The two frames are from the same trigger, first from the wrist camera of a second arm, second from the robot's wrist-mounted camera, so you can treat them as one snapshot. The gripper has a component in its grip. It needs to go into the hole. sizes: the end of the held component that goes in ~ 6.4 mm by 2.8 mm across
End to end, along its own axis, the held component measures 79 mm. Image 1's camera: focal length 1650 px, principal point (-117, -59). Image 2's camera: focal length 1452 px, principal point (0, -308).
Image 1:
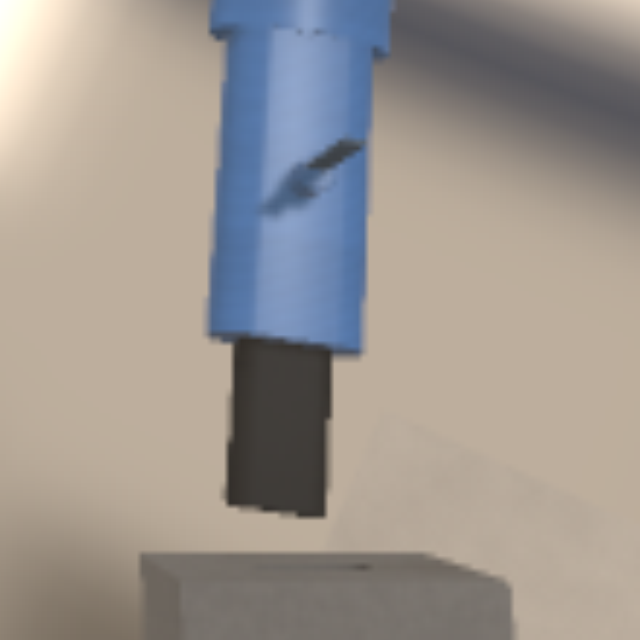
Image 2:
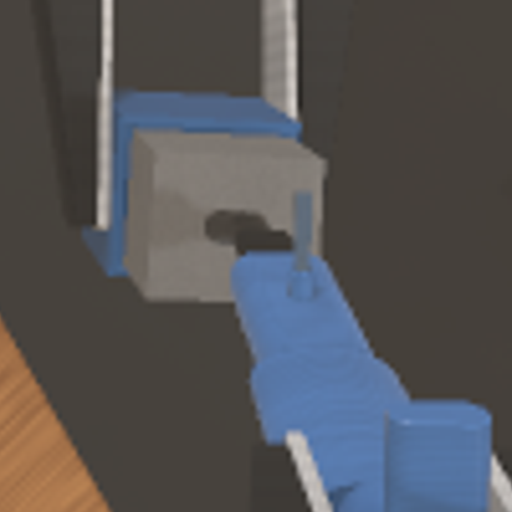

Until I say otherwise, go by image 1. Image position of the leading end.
(275, 511)
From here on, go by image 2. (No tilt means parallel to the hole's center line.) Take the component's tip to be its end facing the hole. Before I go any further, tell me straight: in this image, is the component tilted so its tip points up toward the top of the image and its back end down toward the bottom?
Yes
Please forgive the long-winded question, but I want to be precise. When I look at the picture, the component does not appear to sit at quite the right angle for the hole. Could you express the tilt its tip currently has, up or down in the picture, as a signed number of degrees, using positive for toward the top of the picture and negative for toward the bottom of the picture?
+5°
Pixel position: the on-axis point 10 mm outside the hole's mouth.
(264, 255)
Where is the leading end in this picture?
(263, 241)
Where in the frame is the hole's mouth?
(236, 228)
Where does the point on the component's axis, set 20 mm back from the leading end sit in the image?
(298, 323)
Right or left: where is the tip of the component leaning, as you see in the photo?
right
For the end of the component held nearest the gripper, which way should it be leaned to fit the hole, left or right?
right
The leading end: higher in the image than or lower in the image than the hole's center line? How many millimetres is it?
0.5 mm lower
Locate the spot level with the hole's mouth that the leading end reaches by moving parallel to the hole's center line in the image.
(254, 232)
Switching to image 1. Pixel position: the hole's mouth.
(311, 566)
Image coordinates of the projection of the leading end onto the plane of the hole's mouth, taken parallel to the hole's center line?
(278, 565)
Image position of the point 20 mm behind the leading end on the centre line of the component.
(290, 201)
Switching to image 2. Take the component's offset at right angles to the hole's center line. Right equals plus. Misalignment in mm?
2.0 mm
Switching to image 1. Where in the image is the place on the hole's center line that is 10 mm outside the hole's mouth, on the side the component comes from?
(301, 400)
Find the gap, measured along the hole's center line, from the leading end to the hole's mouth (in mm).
3.2
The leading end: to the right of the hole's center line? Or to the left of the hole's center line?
left
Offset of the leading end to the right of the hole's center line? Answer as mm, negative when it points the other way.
-2.0
